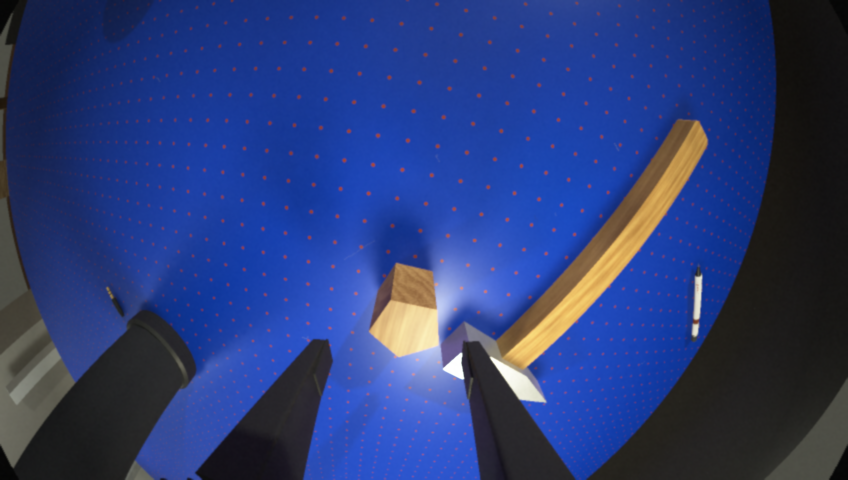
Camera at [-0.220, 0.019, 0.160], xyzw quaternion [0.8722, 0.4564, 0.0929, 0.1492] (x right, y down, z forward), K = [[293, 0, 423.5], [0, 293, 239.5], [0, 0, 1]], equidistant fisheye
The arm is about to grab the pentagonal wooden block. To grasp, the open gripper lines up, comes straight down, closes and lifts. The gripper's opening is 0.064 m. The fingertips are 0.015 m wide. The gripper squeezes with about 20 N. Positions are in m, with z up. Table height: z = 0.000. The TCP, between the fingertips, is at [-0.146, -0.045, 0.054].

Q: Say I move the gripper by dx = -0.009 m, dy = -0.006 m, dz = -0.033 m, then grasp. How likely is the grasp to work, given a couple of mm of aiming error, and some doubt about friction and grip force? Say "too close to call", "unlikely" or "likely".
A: too close to call
